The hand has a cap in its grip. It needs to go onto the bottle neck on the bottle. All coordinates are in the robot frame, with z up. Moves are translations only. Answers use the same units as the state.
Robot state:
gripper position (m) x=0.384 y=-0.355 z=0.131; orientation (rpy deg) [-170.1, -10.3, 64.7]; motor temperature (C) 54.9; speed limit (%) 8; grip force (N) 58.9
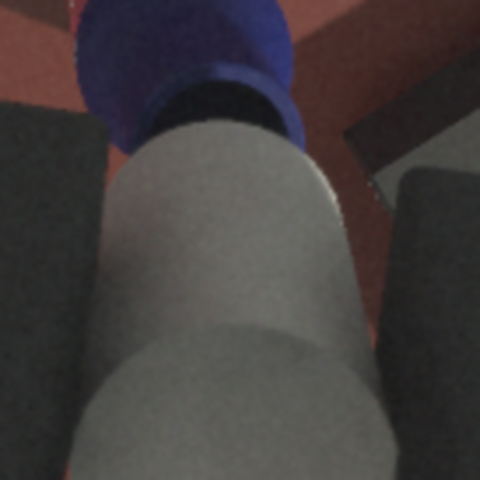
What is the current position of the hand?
x=0.384 y=-0.355 z=0.131
